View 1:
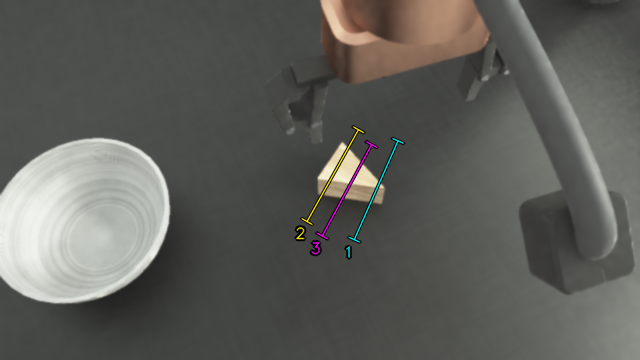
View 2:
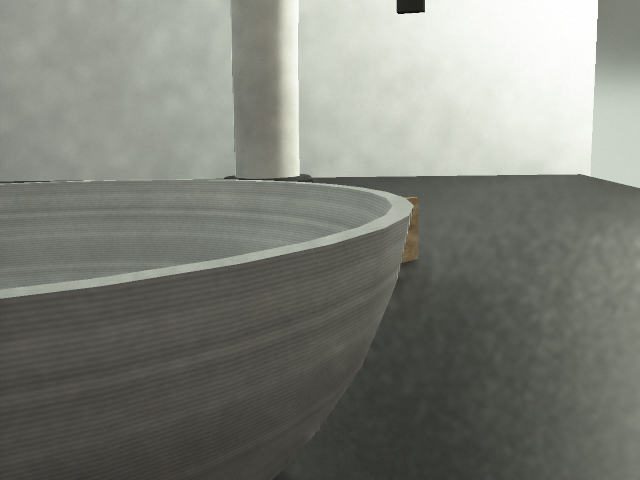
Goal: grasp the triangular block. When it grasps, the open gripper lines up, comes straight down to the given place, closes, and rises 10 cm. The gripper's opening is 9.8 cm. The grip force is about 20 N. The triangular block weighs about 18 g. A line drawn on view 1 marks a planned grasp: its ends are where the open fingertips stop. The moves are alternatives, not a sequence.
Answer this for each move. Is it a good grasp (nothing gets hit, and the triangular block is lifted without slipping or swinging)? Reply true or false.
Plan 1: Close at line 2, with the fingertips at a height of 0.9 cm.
true
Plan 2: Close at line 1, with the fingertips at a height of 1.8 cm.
true
